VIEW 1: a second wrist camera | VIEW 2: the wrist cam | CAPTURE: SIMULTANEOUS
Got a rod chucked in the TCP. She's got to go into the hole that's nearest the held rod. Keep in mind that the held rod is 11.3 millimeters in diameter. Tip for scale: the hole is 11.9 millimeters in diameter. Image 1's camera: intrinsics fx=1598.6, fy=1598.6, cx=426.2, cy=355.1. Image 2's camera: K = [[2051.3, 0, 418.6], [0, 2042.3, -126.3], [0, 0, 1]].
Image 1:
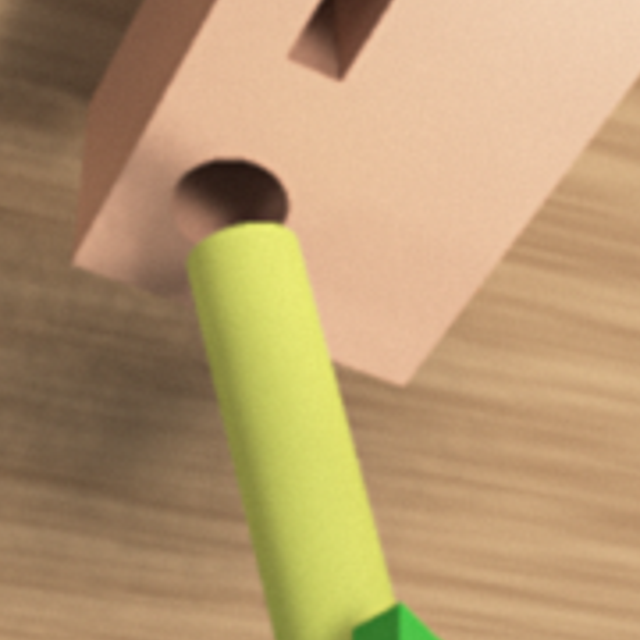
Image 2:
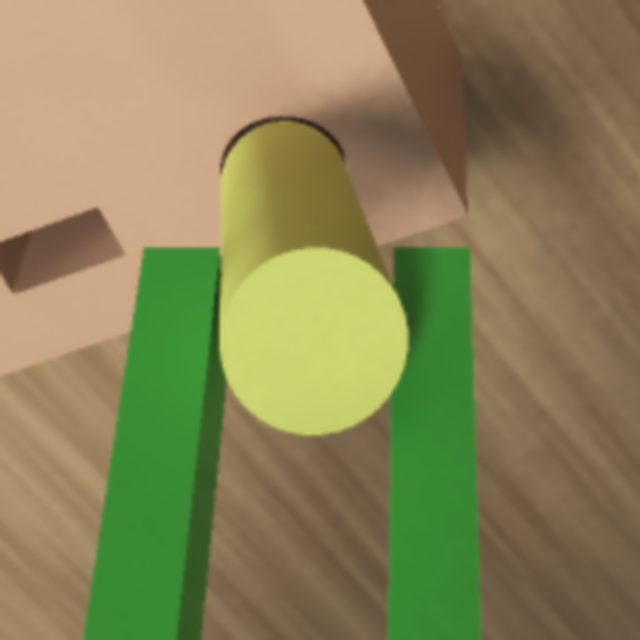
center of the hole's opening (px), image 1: (230, 206)
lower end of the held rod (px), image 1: (242, 253)
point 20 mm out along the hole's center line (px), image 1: (231, 336)
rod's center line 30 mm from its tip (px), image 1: (313, 534)
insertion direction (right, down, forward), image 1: [-0.10, -0.67, 0.74]
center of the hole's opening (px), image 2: (284, 170)
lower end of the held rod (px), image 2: (284, 183)
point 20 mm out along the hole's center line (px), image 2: (270, 302)
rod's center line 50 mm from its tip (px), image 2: (306, 300)
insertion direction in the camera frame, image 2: [0.00, -0.43, 0.90]
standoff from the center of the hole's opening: 5 mm
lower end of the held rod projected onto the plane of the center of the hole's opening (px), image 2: (287, 150)
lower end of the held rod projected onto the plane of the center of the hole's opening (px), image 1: (241, 221)
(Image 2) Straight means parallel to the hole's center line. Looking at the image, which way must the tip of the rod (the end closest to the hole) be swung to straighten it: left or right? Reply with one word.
right
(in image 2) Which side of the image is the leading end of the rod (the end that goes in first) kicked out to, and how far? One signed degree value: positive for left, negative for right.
3°
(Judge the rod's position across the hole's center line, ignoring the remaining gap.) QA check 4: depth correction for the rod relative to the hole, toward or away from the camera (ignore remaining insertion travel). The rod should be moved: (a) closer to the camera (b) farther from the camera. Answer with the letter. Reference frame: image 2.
b
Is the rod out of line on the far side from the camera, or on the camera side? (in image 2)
On the camera side, 2 mm.
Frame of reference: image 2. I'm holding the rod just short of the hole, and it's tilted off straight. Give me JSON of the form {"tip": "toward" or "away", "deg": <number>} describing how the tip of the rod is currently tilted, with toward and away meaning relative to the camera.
{"tip": "away", "deg": 26}
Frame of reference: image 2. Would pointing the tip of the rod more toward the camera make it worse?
No
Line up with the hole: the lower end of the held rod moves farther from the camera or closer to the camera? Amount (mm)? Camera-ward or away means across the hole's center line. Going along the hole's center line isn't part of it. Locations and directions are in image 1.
closer, 2 mm
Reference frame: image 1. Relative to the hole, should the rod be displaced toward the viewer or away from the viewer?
Toward the viewer
